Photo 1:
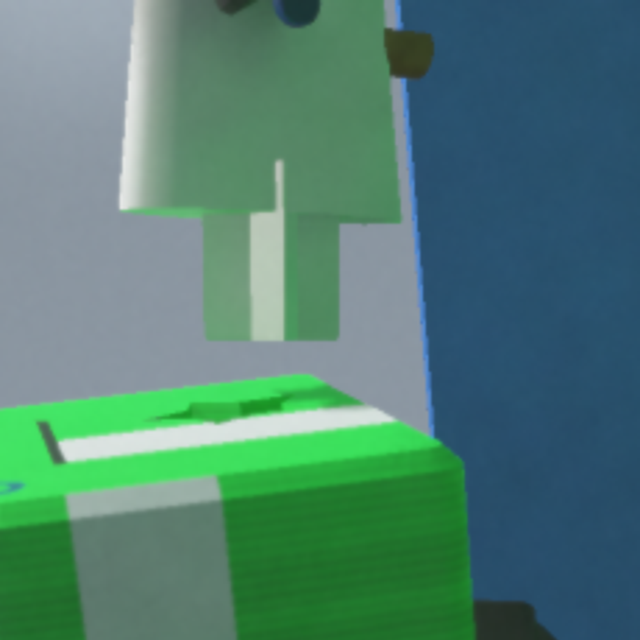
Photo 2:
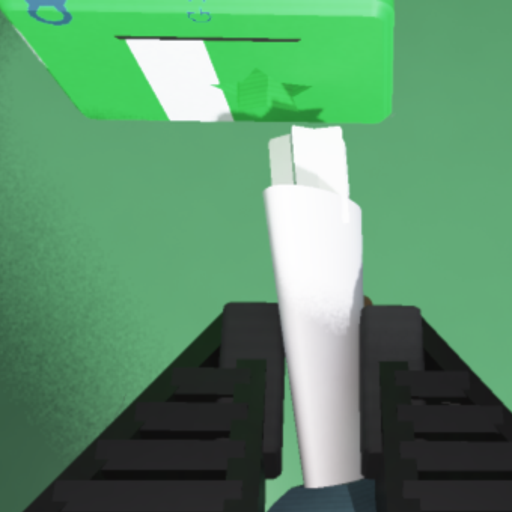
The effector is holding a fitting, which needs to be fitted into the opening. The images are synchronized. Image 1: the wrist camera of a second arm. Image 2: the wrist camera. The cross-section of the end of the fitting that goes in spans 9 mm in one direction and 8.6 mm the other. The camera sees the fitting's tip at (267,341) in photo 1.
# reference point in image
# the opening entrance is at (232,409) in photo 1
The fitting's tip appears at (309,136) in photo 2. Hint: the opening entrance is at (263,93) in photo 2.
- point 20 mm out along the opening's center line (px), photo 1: (196,74)
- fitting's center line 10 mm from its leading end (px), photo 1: (266,183)
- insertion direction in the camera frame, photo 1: [0.09, 0.95, 0.30]
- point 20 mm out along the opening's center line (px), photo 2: (258,267)
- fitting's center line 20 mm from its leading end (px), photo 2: (323,308)
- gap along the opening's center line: 3.5 mm
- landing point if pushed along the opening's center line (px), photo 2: (310,107)
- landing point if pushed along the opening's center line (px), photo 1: (273,393)
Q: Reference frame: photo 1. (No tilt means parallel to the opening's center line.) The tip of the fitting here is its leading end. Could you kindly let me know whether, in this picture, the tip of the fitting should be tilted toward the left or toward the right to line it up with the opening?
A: The tip should be tilted toward the right.
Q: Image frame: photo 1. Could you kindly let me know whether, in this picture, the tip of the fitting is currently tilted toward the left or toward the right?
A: The tip is tilted toward the left.
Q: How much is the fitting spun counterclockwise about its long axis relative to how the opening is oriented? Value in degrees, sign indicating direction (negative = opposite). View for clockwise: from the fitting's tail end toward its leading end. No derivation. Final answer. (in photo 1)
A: 20
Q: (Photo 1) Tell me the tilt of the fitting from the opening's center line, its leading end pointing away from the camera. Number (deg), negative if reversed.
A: -6
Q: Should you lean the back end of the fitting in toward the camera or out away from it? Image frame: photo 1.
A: toward
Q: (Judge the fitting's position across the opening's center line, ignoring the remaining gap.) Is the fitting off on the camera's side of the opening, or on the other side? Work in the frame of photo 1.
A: the other side
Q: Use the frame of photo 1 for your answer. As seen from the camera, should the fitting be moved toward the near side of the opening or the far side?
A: near
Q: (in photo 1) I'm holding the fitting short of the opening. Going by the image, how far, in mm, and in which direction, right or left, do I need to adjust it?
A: 2.7 mm, left
